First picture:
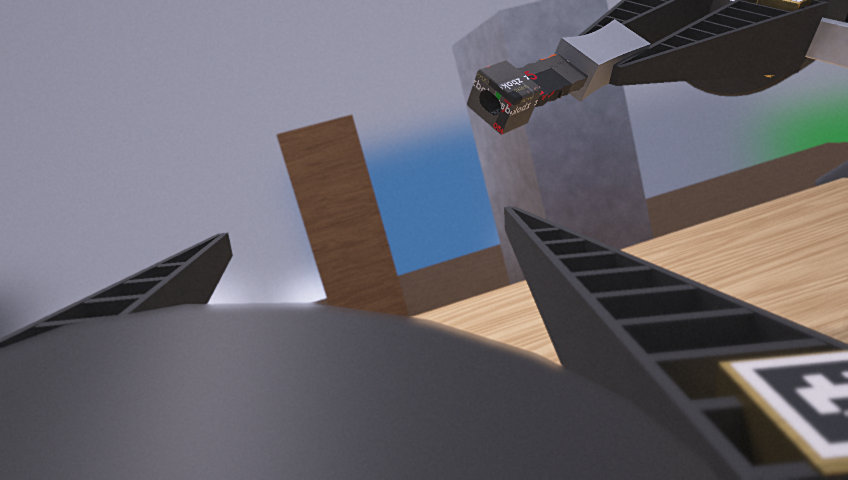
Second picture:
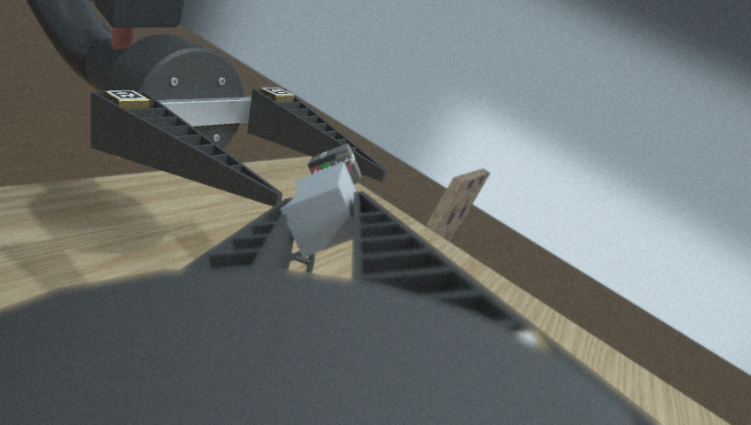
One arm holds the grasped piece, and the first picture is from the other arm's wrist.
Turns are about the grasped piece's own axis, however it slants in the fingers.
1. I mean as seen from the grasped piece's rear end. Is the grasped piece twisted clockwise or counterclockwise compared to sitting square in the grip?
counterclockwise
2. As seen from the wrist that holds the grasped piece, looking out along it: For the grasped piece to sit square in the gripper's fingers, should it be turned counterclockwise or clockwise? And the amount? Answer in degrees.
clockwise, 16 degrees
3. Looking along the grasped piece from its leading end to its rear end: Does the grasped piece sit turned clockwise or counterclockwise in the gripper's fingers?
clockwise
